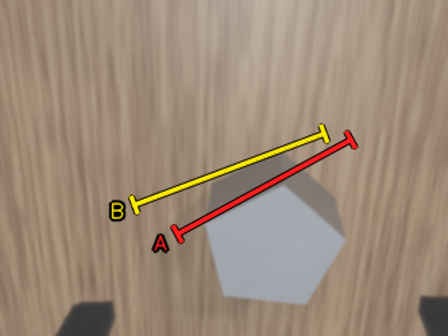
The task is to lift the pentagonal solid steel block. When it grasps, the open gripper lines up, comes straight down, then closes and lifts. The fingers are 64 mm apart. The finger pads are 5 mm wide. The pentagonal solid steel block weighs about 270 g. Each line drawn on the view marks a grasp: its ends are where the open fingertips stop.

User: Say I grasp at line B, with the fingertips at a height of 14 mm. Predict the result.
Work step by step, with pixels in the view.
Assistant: Open fingertips: (134, 204) and (324, 133)
Way in: clear.
Between the pads: nothing. They close 3 mm to the side of it.
Answer: The fingers miss it, and close on air.
